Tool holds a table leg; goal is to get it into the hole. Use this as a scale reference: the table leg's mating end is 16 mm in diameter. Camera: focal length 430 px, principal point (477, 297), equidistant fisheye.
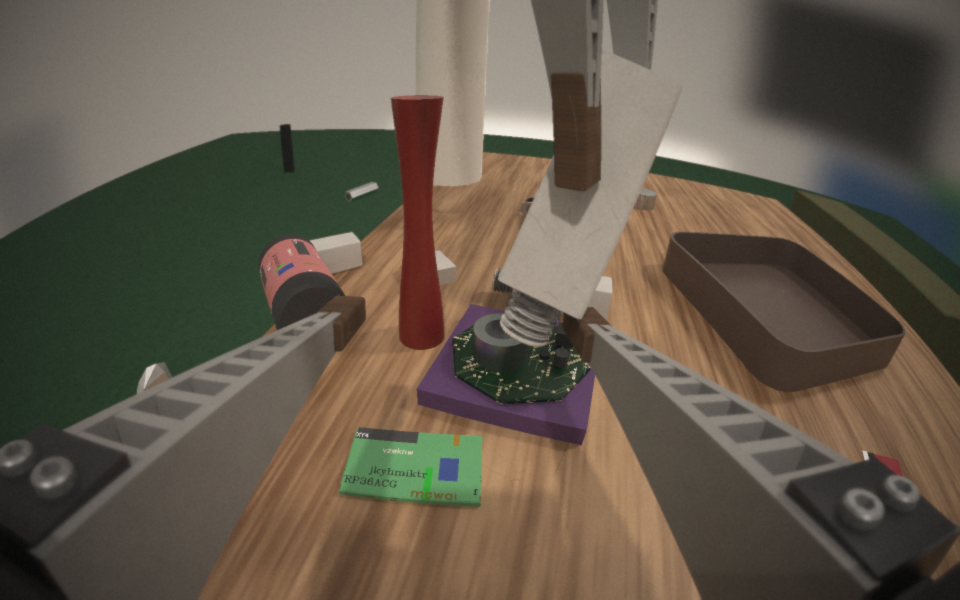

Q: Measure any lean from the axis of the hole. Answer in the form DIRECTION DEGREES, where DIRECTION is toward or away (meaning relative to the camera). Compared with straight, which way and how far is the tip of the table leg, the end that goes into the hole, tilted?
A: toward 11
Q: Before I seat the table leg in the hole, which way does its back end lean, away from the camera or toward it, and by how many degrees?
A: Away from the camera, by 11 degrees.
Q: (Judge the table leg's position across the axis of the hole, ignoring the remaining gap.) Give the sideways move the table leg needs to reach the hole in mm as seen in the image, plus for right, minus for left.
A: -8.1 mm
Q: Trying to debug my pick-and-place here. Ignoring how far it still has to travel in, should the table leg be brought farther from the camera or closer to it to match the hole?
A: Farther
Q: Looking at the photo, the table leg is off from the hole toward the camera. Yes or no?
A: Yes
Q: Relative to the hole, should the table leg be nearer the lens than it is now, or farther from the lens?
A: Farther
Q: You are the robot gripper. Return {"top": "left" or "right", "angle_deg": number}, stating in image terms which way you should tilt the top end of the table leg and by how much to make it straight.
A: {"top": "left", "angle_deg": 18}
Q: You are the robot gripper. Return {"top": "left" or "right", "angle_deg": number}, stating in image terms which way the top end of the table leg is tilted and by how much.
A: {"top": "right", "angle_deg": 18}
